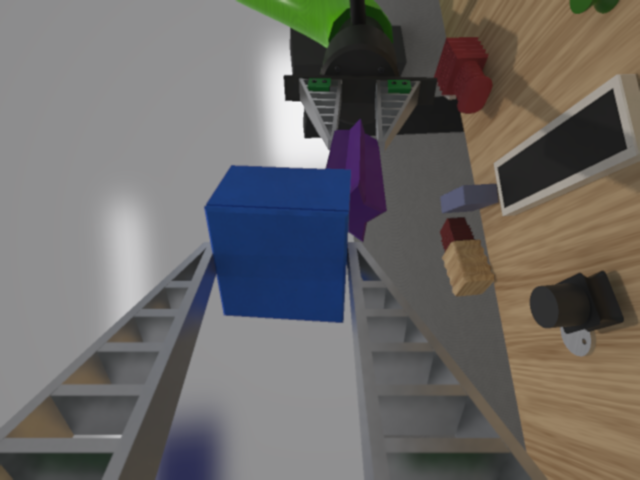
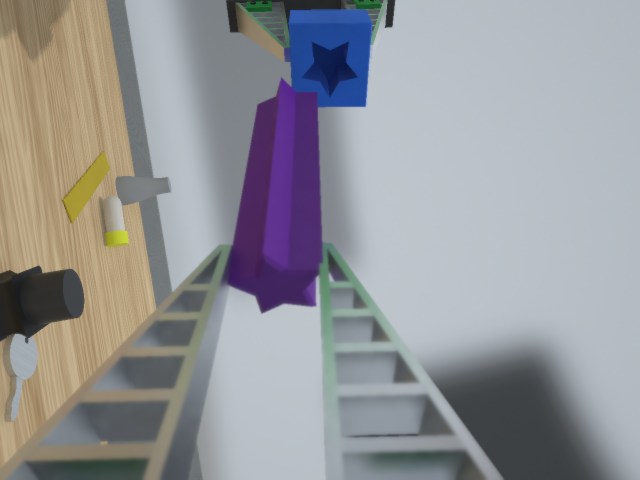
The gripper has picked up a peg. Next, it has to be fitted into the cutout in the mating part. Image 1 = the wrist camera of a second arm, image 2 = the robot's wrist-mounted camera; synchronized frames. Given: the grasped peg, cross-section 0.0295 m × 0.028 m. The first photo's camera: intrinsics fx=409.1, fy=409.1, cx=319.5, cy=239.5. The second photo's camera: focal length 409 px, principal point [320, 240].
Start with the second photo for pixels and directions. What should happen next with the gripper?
Tilt the peg's back end 5 degrees toward the camera, pivoting on its tip. Twist it 25 degrees counterclockwise, as seen from its back end. Shift the peg 21 mm right and 10 mm toward the camera. Then guide it straight in.
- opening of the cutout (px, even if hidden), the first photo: [293, 220]
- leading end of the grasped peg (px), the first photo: [350, 214]
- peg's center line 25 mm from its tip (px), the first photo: [351, 191]
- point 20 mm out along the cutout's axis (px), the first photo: [300, 194]
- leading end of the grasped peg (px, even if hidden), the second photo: [289, 106]
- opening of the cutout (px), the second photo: [329, 68]
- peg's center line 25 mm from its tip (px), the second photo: [287, 133]
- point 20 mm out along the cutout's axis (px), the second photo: [331, 81]
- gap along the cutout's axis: 24 mm
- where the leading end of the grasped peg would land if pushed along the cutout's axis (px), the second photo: [291, 88]
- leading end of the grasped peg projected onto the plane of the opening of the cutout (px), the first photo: [348, 246]
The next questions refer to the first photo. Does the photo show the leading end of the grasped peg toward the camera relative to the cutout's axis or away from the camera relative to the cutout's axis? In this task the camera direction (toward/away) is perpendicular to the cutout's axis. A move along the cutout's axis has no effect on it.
away
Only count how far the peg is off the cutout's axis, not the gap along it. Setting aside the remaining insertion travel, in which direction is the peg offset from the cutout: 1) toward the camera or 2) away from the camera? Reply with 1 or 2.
2
